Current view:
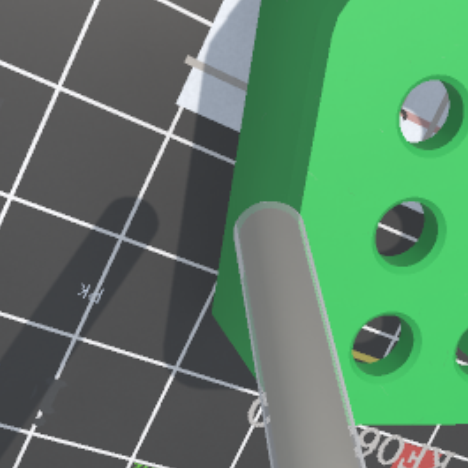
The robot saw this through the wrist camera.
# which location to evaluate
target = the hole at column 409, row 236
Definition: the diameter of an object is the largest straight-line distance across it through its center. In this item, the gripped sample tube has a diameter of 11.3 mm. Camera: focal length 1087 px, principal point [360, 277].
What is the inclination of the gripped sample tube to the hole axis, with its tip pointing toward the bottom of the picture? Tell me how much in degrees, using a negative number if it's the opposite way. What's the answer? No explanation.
-15
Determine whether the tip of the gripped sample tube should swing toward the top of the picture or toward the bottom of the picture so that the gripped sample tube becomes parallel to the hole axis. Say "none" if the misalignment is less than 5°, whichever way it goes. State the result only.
Down
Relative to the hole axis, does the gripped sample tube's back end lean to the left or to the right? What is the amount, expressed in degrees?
Left, 11°
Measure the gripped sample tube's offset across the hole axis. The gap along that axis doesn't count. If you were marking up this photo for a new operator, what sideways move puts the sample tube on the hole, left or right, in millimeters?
Right, 28.5 mm
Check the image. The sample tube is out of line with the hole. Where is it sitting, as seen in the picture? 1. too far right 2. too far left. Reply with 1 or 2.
2
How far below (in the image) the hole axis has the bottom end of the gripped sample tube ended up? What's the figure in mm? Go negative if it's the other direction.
-8.2
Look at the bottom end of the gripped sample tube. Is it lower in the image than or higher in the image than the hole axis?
Higher
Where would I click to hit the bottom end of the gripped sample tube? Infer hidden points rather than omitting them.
[268, 228]
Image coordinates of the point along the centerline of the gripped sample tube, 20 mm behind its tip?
[284, 305]
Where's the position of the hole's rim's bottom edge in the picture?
[409, 268]
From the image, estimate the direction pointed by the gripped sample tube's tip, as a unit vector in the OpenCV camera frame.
[-0.18, -0.59, 0.78]
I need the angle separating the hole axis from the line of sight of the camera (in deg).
31°
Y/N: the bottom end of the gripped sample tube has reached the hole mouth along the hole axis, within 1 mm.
No
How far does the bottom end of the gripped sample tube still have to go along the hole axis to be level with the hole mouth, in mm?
8.3 mm
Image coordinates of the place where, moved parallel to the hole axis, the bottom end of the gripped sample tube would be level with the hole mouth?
[253, 212]
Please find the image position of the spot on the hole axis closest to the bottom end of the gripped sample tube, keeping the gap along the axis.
[429, 252]
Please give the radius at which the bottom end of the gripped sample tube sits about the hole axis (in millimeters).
29.7 mm
